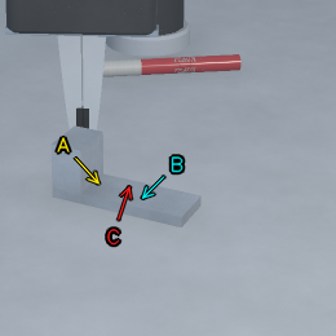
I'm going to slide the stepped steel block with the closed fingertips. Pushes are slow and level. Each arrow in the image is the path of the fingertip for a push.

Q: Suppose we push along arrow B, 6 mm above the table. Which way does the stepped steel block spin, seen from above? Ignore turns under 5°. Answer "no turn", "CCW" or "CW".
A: CW
